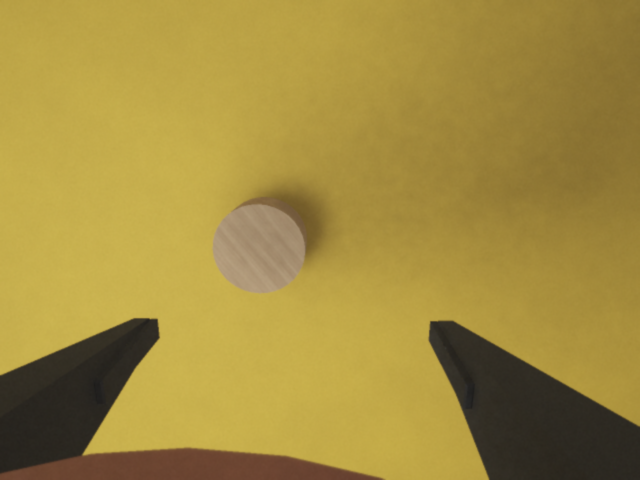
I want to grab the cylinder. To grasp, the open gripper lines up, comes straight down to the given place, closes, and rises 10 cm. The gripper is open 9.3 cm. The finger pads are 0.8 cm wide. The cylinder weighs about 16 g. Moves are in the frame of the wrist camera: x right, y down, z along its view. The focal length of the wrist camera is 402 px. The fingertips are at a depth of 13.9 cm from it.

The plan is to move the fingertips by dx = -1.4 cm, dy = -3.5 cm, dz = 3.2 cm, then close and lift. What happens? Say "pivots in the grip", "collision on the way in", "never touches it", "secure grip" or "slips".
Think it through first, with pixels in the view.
Open fingertips: (156, 230) and (374, 231)
Their height above the table: 2.5 cm
Way in: clear.
Between the pads: nothing. They close 0.5 cm short of it.
Answer: never touches it

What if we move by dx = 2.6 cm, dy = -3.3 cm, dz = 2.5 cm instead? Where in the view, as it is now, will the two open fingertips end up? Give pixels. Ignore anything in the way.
(247, 233) and (476, 234)

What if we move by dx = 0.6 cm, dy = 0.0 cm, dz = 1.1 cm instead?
(188, 321) and (438, 323)

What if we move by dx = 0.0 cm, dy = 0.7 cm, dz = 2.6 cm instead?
(185, 329) and (411, 332)

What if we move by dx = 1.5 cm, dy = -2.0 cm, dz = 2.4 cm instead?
(219, 264) and (449, 266)

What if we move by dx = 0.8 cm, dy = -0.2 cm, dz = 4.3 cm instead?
(216, 302) and (421, 304)
